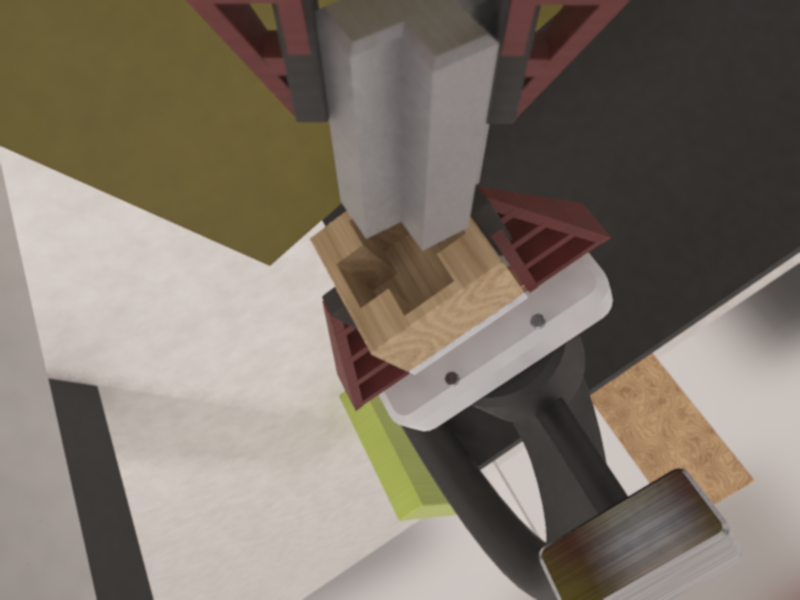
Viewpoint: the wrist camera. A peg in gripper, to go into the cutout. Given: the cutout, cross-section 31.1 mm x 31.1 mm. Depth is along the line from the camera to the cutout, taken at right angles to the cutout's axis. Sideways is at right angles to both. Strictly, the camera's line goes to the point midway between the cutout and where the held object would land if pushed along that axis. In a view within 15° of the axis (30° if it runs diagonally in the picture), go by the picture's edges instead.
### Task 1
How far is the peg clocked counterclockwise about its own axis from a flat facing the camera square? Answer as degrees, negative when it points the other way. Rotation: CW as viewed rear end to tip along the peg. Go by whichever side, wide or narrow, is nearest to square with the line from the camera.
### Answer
32
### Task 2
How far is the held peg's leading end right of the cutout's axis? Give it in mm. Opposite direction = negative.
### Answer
10.5
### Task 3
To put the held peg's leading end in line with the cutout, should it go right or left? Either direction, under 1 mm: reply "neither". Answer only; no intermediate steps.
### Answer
left
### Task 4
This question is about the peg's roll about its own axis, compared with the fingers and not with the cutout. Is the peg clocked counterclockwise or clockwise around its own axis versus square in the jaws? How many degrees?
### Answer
31° counterclockwise
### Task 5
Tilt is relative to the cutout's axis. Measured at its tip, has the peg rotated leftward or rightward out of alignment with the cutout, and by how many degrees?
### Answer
Leftward, 24°
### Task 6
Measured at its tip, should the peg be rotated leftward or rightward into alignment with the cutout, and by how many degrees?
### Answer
Rightward, 24°
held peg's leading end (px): [410, 195]
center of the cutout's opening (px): [398, 249]
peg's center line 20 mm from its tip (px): [411, 130]
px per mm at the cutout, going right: 4.1
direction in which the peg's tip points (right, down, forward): [0.00, 0.46, 0.89]
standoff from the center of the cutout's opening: 17.4 mm
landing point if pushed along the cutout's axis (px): [436, 225]
